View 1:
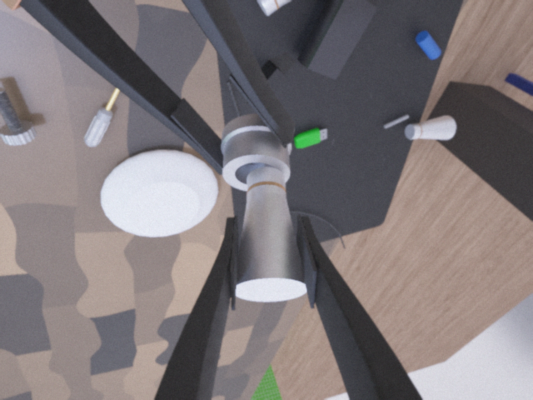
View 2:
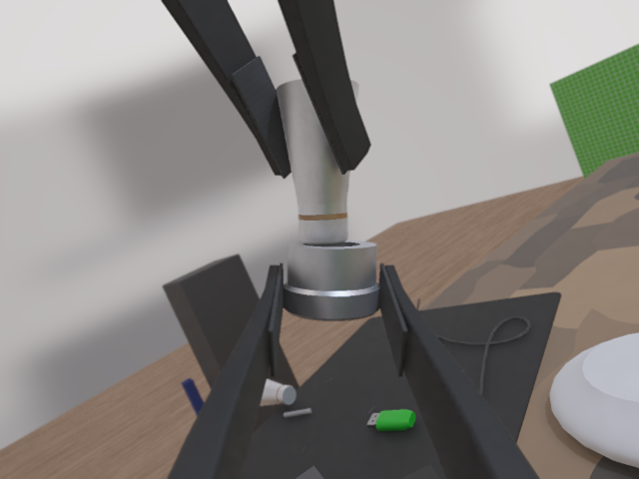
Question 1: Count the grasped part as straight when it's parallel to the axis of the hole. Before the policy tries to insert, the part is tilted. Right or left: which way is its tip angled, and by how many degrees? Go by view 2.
Right, 2 degrees
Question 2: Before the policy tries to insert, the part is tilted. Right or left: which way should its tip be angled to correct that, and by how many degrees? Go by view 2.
Left, 2 degrees
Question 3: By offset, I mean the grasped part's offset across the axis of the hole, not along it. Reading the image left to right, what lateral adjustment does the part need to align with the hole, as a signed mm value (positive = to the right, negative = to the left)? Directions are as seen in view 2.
+2.8 mm
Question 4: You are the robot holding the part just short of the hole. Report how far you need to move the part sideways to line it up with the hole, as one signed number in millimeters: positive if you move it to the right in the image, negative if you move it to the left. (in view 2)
+2.8 mm
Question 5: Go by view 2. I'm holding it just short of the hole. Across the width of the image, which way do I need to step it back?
To the right.
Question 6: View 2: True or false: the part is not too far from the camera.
False
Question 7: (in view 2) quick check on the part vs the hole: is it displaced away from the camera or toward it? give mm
away from the camera, 3.9 mm
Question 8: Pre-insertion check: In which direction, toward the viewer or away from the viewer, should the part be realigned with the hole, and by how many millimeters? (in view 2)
Toward the viewer, 3.9 mm
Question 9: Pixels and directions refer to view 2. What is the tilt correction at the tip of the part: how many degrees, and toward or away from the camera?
2° toward the camera
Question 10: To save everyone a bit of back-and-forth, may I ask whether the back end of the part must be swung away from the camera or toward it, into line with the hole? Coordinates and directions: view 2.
Away
